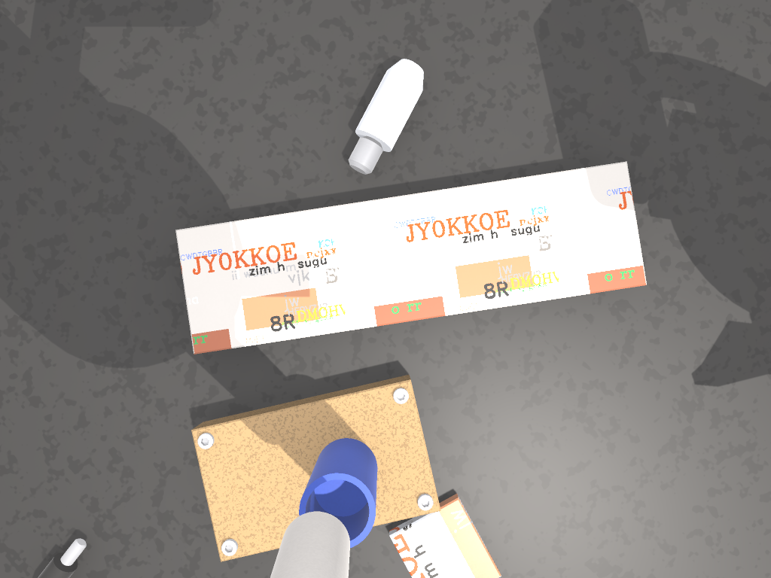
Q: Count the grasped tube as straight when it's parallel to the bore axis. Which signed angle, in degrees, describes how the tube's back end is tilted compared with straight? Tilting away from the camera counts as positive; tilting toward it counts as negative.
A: +1.7°

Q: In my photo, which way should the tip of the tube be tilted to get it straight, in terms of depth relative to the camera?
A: Away from the camera

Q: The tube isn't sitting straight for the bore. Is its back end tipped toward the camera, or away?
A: Away

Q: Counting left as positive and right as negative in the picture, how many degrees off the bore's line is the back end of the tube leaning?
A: -2.5°

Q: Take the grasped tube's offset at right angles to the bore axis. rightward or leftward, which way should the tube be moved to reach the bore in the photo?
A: rightward

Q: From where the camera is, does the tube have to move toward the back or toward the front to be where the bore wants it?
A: front

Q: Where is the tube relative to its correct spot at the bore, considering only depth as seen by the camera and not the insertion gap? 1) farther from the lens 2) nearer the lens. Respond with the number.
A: 1

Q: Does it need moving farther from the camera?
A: No.
